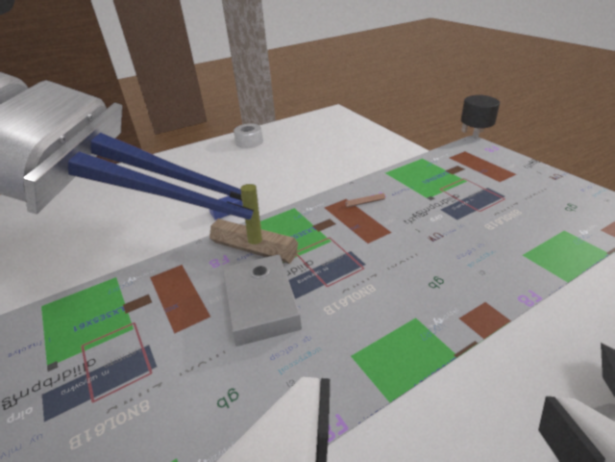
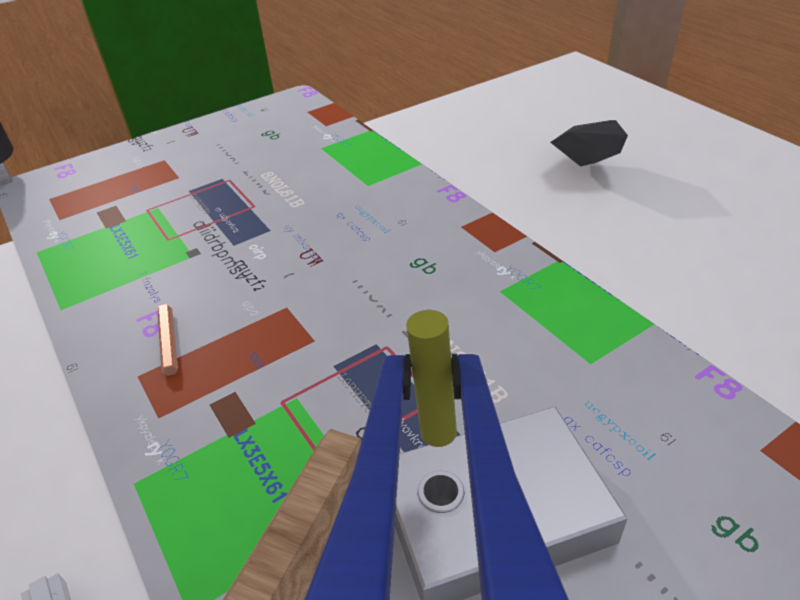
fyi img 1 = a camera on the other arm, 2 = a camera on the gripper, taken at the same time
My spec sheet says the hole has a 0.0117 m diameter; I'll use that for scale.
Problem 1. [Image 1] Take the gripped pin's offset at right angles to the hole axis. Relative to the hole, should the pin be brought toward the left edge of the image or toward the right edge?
It should be brought toward the left edge.

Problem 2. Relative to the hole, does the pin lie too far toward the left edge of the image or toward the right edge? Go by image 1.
It lies too far toward the right edge.

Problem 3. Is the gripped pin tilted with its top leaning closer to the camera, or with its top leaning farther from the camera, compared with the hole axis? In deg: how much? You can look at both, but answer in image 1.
Farther, 2°

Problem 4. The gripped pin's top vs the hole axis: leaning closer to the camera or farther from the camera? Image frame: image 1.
Farther

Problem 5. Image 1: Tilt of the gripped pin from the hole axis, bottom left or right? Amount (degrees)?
Left, 3°

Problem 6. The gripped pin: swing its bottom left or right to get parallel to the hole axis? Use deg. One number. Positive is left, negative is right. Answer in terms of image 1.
-3
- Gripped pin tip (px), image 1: (255, 240)
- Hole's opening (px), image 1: (259, 270)
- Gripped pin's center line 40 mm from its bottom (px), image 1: (249, 193)
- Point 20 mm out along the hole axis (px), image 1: (256, 251)
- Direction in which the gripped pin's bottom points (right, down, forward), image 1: [0.02, 0.82, 0.57]
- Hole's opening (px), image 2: (440, 490)
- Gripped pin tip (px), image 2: (438, 432)
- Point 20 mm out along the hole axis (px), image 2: (440, 455)
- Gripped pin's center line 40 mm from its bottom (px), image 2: (428, 336)
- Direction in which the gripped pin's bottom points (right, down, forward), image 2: [0.10, 0.76, 0.64]
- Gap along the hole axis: 30.9 mm
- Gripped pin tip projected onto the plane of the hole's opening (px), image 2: (440, 488)
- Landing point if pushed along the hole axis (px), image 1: (260, 270)

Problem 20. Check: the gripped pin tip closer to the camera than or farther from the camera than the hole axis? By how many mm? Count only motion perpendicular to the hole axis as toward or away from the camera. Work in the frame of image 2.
Farther, 0.7 mm

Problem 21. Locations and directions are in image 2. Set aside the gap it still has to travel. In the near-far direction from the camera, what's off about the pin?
It's too far from the camera.

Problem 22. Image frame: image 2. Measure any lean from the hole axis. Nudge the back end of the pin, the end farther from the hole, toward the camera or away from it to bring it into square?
Toward the camera
